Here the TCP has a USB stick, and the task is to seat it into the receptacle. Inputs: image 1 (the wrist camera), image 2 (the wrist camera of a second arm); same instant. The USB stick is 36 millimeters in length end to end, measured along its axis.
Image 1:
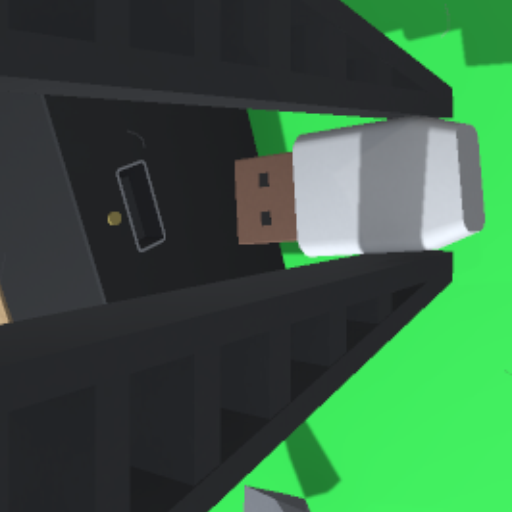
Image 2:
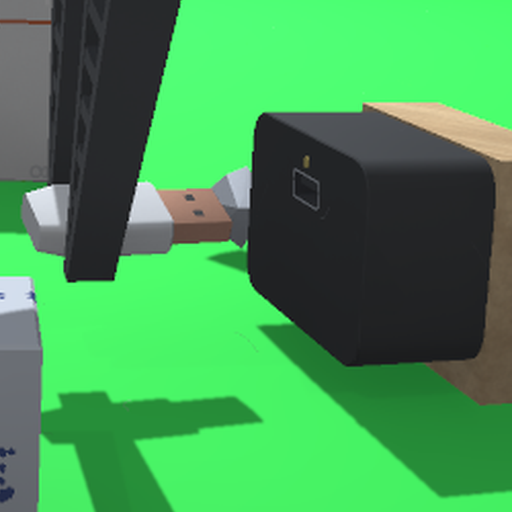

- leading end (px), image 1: (246, 202)
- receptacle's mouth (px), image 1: (141, 205)
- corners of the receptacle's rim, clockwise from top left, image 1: (117, 171), (142, 162), (164, 238), (140, 250)
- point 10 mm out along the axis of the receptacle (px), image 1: (189, 204)
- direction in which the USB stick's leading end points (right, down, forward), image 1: [-0.84, 0.11, 0.53]
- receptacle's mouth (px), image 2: (305, 189)
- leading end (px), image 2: (220, 214)
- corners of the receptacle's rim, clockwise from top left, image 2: (294, 169), (318, 183), (317, 209), (293, 194)
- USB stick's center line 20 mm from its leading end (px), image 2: (118, 218)
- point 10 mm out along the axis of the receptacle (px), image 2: (255, 190)
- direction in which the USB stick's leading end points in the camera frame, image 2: [0.93, -0.02, 0.36]
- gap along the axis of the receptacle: 16.2 mm
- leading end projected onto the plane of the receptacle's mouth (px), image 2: (301, 212)
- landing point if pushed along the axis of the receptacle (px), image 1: (168, 204)
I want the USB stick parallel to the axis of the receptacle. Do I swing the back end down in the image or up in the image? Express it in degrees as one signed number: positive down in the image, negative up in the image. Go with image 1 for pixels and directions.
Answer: 4
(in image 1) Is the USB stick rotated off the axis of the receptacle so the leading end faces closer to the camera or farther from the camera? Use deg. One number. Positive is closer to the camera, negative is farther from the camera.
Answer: -1
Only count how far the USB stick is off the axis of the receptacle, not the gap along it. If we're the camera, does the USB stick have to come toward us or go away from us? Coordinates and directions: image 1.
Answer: toward us
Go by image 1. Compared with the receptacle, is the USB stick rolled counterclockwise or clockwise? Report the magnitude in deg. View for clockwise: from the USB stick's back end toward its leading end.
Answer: 19° clockwise
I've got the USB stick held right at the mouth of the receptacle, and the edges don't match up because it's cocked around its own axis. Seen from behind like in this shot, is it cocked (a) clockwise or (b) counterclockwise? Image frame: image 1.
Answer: a
